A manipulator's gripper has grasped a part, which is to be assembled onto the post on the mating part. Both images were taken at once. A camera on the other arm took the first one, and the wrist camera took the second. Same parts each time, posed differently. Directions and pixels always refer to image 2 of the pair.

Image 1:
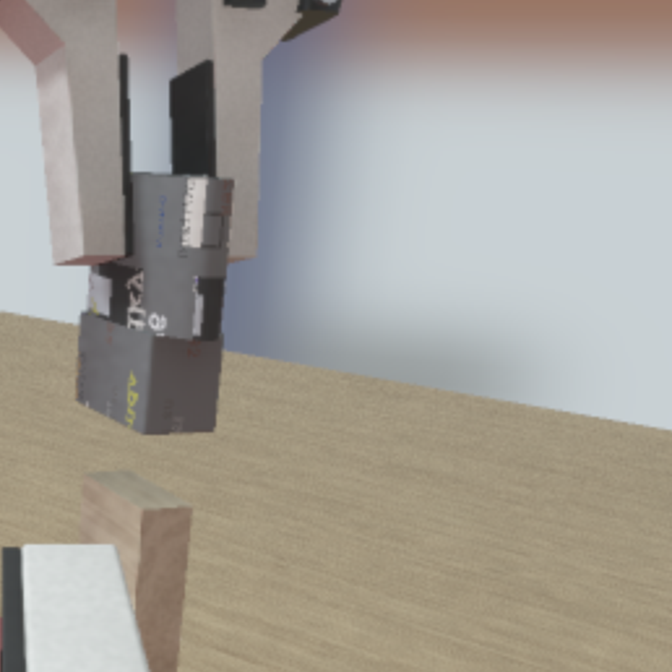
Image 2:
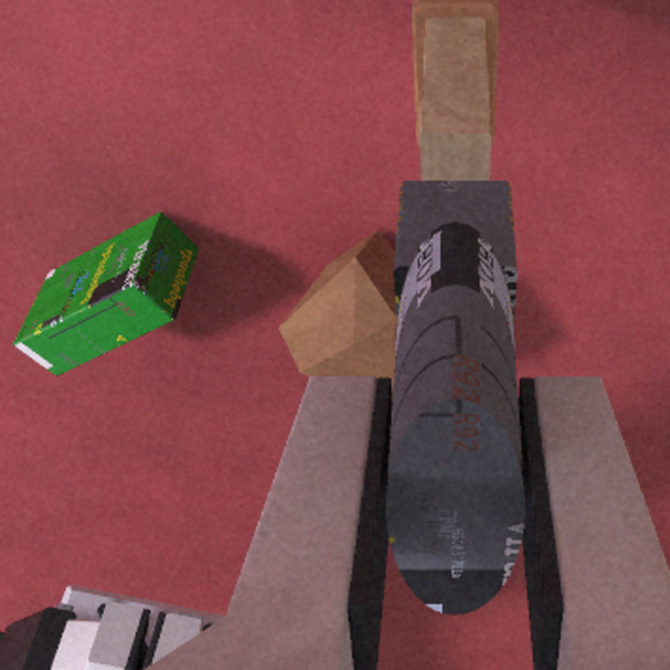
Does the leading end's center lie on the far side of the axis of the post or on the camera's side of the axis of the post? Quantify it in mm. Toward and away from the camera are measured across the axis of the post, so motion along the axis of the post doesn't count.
0 mm
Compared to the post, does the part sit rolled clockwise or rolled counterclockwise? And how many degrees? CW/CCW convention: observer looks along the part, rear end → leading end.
0 degrees
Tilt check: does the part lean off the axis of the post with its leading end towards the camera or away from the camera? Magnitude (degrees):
0 degrees
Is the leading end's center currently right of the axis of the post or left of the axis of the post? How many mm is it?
0 mm
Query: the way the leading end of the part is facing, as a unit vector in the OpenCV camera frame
[0.00, -0.72, 0.69]

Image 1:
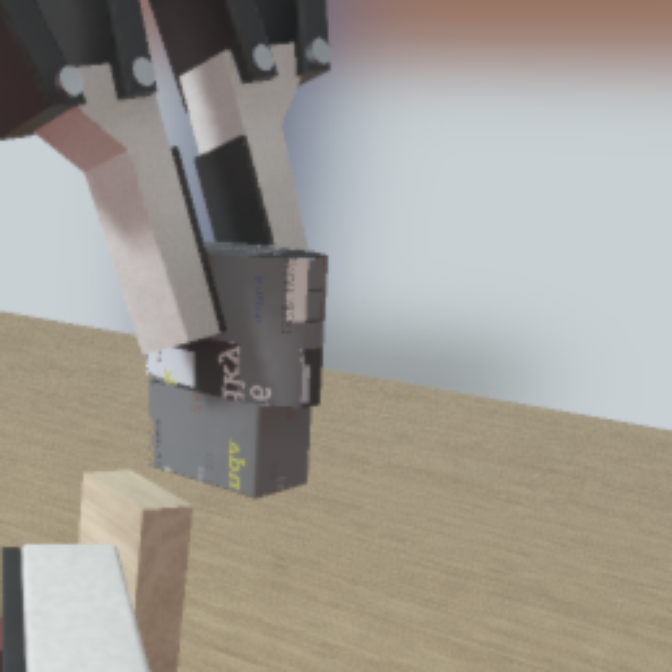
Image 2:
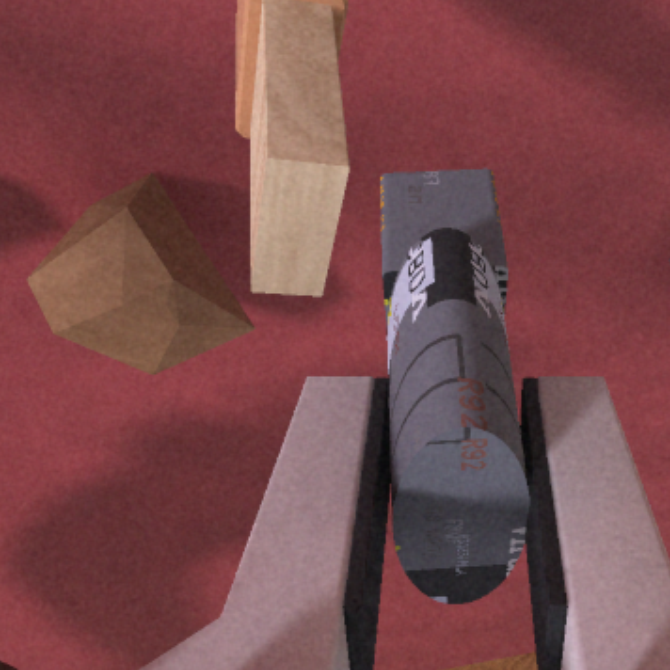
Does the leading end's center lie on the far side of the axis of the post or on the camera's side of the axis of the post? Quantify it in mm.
4 mm to the far side
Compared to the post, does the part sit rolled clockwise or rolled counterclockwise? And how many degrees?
15 degrees counterclockwise
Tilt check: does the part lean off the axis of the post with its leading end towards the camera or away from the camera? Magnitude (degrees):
1 degree away
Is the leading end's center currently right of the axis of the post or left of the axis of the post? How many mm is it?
18 mm right
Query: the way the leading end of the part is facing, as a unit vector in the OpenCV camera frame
[-0.07, -0.79, 0.61]

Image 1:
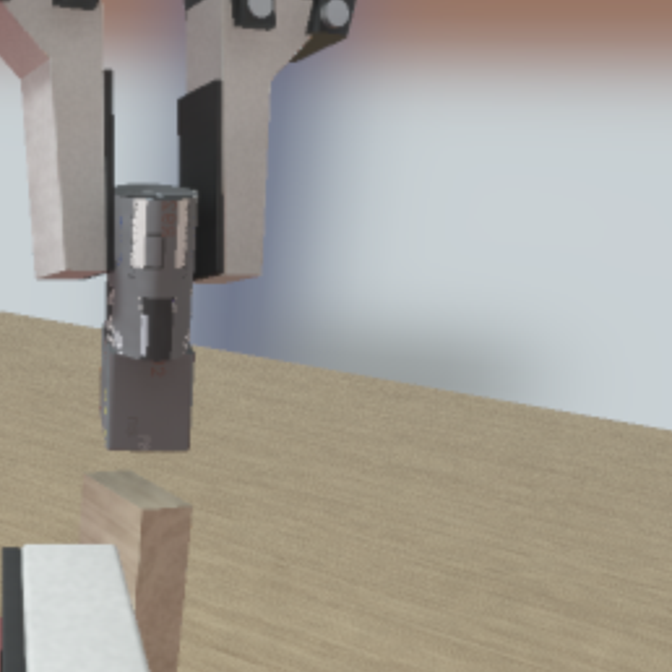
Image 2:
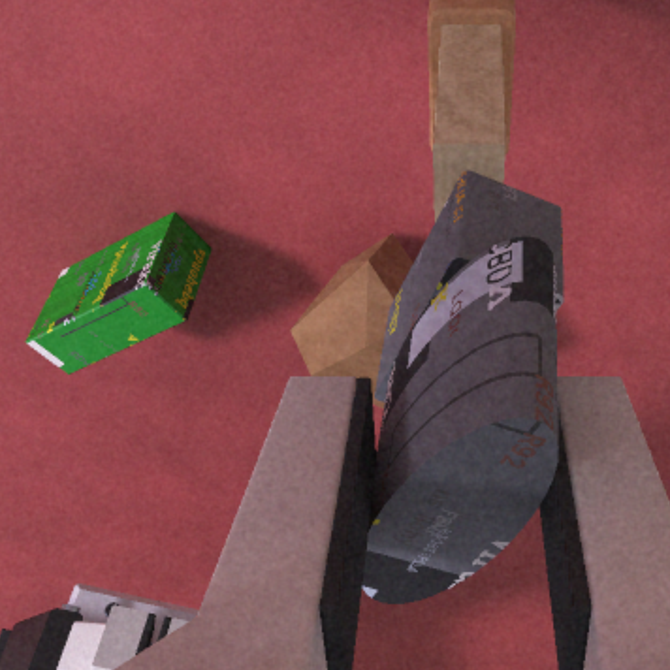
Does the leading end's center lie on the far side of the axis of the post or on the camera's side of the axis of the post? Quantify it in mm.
0 mm
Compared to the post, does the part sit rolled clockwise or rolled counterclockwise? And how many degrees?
23 degrees clockwise
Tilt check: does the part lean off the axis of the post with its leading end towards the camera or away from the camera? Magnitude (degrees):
1 degree towards
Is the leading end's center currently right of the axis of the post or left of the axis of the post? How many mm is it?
0 mm
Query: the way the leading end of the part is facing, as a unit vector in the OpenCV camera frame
[0.07, -0.73, 0.68]

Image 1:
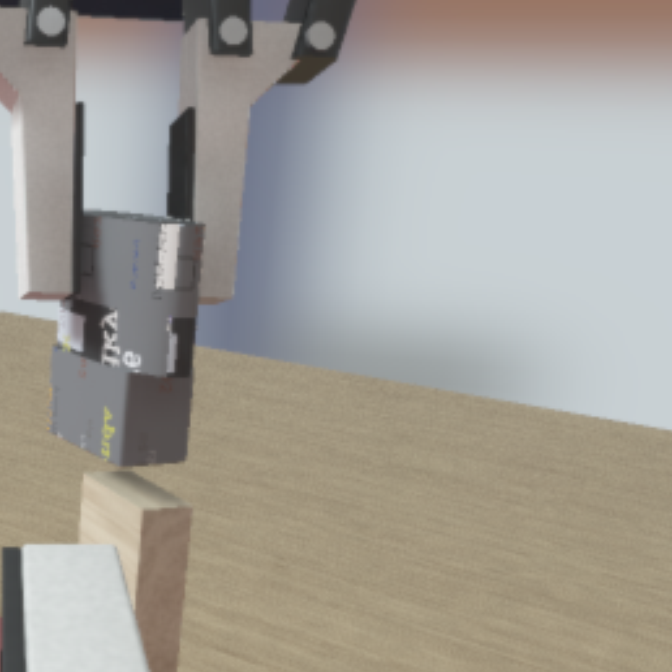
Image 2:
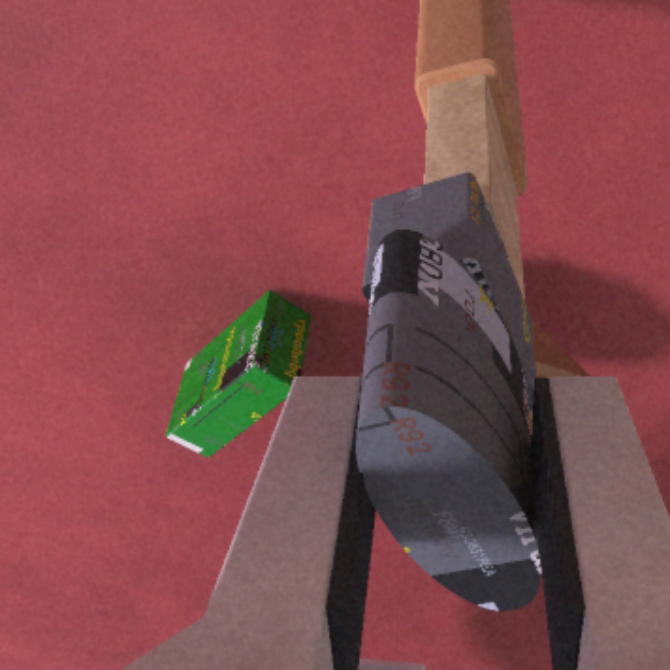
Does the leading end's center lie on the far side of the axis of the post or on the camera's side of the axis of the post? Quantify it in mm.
7 mm to the camera's side
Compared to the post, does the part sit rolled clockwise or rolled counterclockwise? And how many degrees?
4 degrees counterclockwise
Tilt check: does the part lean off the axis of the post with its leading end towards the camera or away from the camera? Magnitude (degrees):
0 degrees
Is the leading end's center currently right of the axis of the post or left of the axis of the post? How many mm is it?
3 mm left
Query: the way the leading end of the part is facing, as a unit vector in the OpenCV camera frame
[0.00, -0.72, 0.69]
